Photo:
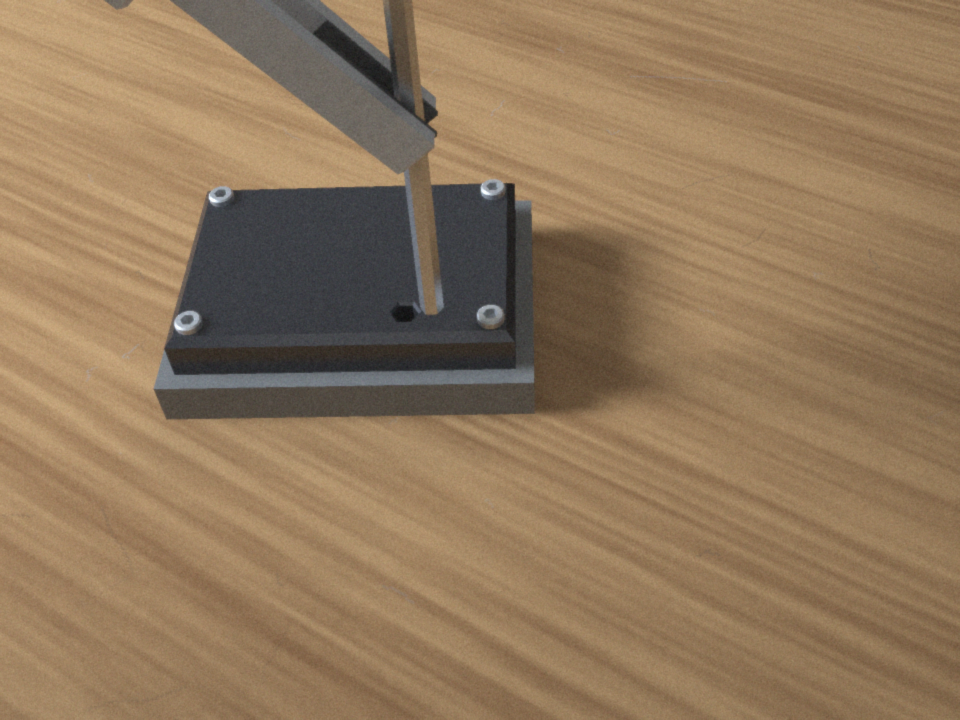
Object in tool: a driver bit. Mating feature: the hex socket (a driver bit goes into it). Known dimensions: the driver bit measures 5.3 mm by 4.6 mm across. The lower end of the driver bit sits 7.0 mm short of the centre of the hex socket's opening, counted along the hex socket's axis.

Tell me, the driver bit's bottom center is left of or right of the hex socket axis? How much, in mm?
6.2 mm right

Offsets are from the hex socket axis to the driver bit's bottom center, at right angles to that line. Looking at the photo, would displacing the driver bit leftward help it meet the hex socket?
Yes

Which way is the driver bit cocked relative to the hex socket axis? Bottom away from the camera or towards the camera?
Towards

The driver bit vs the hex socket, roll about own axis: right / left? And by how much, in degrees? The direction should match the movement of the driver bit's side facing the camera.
1.6 degrees right

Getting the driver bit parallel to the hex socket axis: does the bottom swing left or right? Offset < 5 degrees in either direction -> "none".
none

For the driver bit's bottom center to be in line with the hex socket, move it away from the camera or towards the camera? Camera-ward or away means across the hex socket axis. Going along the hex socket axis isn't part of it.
Away

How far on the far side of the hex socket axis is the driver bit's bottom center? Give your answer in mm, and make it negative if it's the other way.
-6.9
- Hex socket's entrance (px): (405, 311)
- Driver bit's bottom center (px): (432, 308)
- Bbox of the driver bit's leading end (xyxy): [421, 301, 443, 315]
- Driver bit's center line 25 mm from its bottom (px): (422, 221)
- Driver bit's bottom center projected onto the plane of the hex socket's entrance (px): (434, 329)
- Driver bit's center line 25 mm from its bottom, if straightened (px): (422, 226)
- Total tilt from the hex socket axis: 3.9 degrees
